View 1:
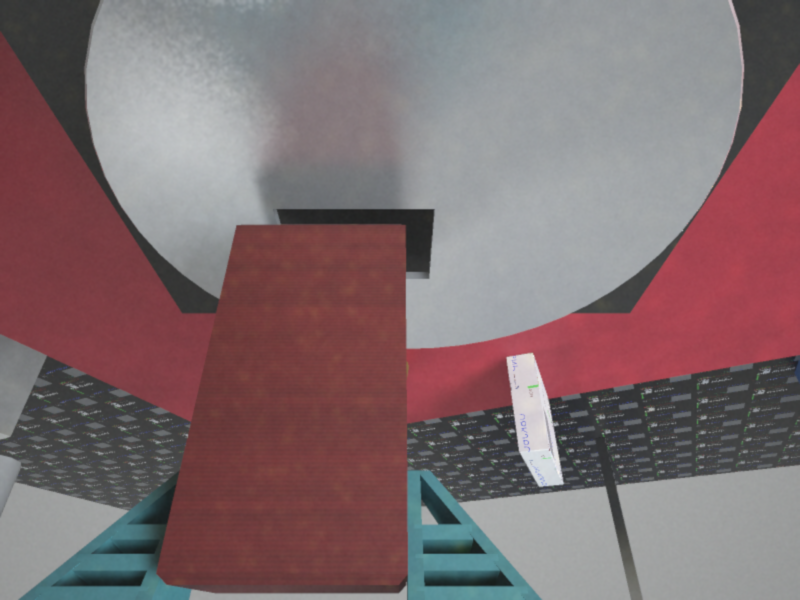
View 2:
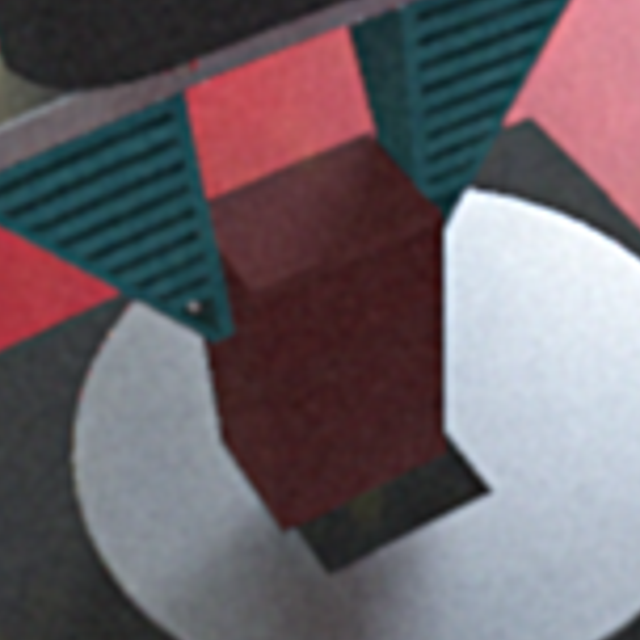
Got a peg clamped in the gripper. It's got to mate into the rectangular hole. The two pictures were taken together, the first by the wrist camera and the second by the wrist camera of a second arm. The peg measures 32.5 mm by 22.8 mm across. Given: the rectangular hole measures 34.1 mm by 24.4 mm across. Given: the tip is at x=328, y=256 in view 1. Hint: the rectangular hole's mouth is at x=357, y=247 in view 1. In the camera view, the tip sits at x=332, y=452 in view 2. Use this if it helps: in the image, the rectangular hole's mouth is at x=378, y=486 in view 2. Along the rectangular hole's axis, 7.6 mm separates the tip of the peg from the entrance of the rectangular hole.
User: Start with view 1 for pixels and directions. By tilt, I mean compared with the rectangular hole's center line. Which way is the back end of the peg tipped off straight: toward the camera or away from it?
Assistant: The back end is tipped away from the camera.
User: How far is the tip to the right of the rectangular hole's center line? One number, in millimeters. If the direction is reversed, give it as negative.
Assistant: -6.2
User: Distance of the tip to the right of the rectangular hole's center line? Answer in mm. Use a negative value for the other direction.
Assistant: -6.2
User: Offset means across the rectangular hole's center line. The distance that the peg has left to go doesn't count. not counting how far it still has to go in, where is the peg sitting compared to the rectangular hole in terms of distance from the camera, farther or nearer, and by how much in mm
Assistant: nearer, 4.9 mm
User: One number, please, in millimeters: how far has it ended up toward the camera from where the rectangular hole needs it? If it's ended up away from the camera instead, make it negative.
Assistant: +4.9 mm
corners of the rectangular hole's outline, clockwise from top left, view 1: x=272, y=208, x=434, y=208, x=429, y=279, x=293, y=279
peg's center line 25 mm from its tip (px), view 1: x=318, y=363
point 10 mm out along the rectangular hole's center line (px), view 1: x=355, y=281
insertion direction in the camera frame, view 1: [0.00, -0.82, 0.57]
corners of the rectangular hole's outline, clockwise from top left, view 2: x=262, y=482, x=424, y=403, x=495, y=492, x=328, y=576
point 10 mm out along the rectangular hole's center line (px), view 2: x=375, y=452
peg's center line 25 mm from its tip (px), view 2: x=324, y=362
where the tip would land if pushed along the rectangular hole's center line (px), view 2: x=335, y=478
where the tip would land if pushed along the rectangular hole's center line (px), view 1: x=331, y=229
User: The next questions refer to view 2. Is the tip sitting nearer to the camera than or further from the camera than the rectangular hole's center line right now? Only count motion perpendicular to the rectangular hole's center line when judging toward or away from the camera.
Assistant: further
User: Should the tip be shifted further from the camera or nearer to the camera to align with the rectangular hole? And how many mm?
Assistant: 2.9 mm nearer
